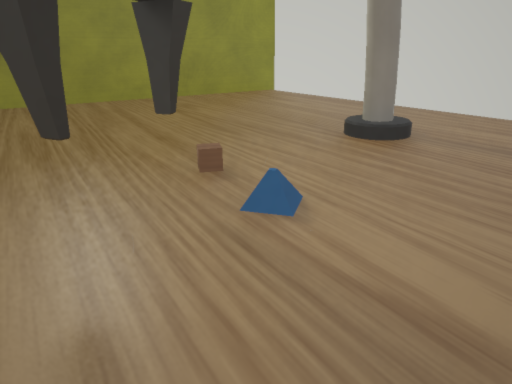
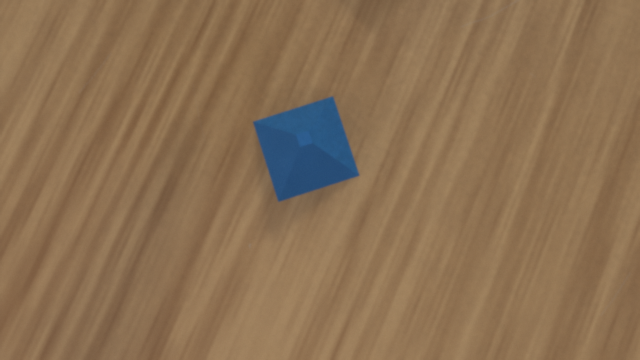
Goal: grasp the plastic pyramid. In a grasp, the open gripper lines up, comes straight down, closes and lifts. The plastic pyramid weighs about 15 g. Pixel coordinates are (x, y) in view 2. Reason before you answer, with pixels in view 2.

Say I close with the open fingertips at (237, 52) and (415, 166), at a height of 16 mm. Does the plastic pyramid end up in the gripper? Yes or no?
Way in: clear.
The fingers overlap it by 4 mm from their tips.
They meet a corner or a slope.
That's too steep for friction to hold.
Answer: No
